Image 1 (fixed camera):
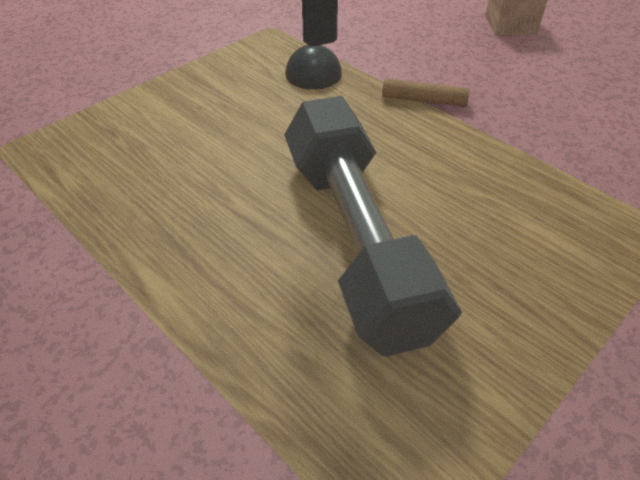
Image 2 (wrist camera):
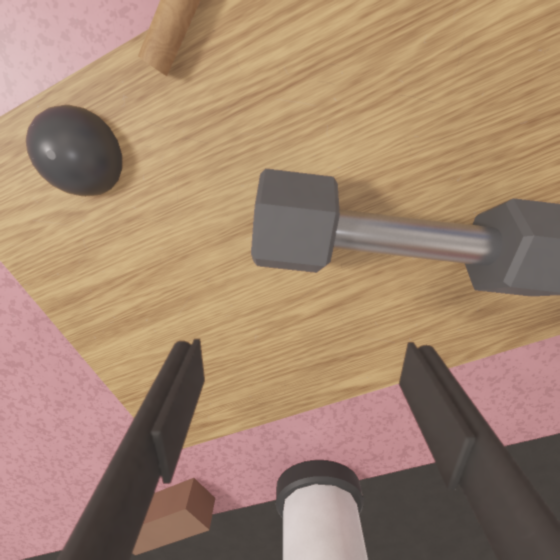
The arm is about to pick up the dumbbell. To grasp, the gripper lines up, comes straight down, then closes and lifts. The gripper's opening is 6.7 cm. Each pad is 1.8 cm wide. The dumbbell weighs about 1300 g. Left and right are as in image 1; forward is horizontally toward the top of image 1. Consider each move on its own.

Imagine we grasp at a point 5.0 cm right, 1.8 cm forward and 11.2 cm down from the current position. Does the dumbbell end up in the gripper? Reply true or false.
false

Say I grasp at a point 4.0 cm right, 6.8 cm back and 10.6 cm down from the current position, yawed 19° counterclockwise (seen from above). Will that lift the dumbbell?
No

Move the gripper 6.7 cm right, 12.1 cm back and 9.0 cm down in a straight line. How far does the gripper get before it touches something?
About 14.0 cm

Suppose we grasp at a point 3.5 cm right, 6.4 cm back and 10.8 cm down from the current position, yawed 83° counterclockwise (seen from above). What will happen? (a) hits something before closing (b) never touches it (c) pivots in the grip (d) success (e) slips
d

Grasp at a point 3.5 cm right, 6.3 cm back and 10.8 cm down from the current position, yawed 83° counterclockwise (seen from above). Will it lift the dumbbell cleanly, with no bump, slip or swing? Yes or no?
Yes

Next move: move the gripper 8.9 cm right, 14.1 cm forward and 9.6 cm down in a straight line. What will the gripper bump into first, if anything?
Nothing

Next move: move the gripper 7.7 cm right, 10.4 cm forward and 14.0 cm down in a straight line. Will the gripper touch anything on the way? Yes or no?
Yes
